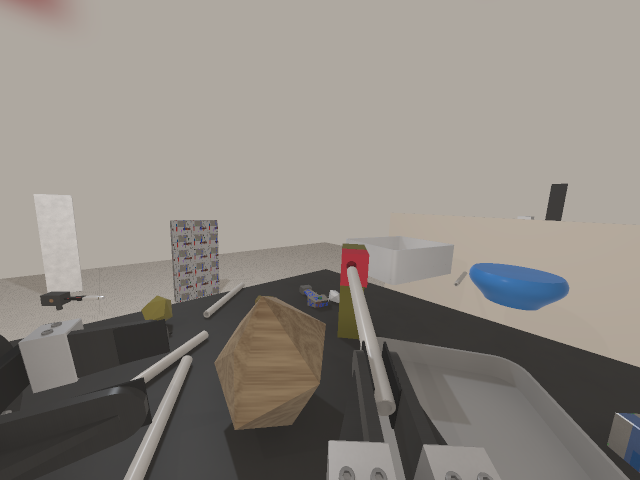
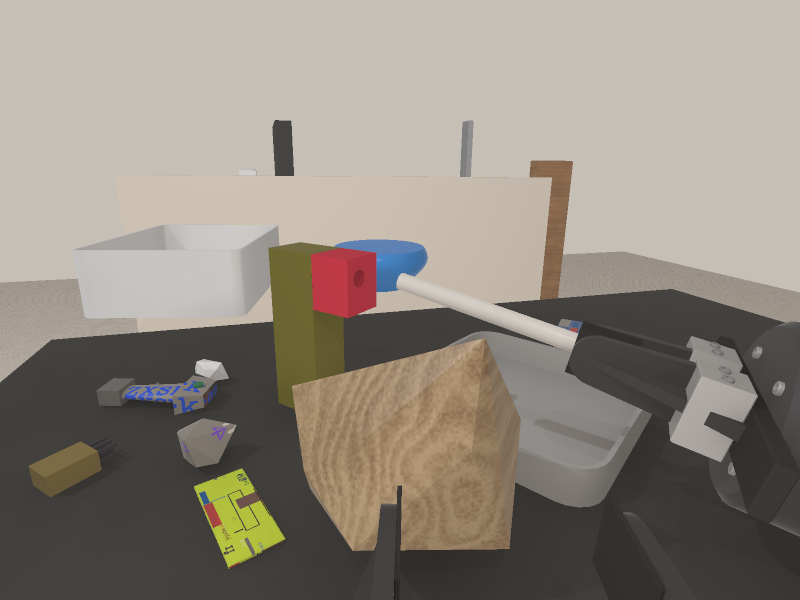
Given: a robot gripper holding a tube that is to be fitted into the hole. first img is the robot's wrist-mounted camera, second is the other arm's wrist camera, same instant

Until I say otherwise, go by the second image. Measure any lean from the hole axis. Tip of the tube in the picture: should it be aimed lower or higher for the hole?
lower

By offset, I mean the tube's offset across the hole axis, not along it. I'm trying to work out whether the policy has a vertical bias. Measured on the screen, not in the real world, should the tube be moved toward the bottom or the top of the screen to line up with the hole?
Bottom

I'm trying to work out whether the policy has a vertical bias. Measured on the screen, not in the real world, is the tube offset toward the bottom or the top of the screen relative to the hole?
Top

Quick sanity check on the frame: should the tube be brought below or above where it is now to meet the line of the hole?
Below

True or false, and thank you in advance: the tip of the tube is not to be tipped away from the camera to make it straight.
False

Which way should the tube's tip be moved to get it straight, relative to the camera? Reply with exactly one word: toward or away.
away

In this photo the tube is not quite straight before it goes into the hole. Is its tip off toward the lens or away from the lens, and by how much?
Toward the lens, 8°
